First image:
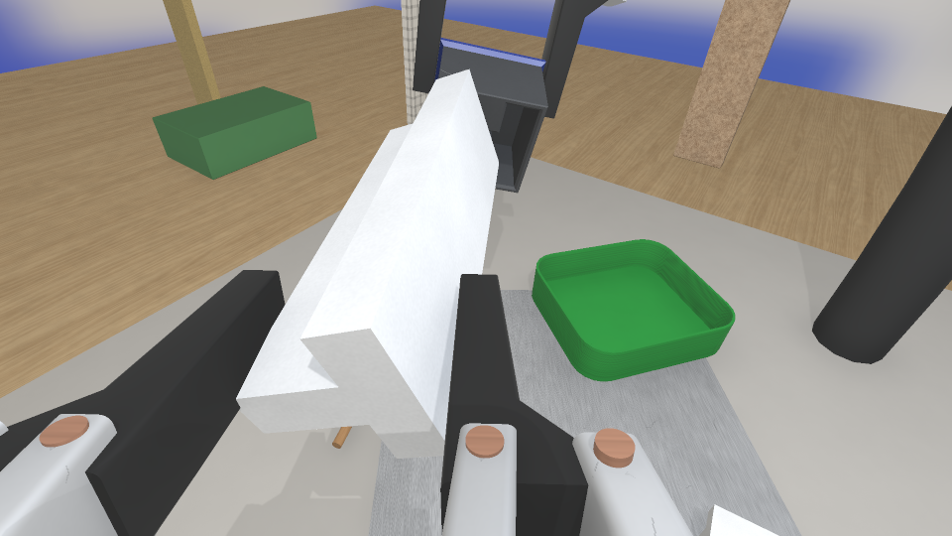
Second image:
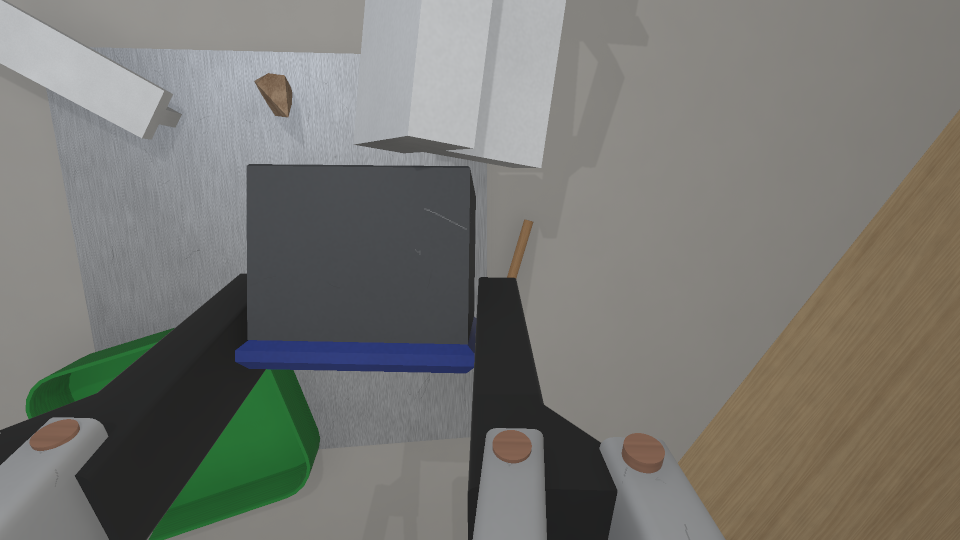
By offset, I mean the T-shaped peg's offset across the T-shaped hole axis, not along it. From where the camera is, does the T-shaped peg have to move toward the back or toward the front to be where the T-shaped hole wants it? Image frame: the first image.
back

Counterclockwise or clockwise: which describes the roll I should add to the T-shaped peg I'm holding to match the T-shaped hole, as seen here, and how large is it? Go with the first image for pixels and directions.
Clockwise, 30°.

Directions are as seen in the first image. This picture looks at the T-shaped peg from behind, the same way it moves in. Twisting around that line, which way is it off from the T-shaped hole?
Counterclockwise.

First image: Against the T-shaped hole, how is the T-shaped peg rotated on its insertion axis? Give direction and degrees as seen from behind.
Anticlockwise 30°

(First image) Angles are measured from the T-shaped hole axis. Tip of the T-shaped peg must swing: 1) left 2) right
1

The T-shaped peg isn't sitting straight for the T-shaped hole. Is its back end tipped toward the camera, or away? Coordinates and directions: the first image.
Toward

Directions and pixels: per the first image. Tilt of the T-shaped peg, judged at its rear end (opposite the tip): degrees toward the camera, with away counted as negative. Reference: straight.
7°

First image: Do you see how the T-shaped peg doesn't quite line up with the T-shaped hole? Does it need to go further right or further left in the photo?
It needs to go further right.

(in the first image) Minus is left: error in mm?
-16 mm

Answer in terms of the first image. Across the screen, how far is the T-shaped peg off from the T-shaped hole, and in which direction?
16 mm to the left
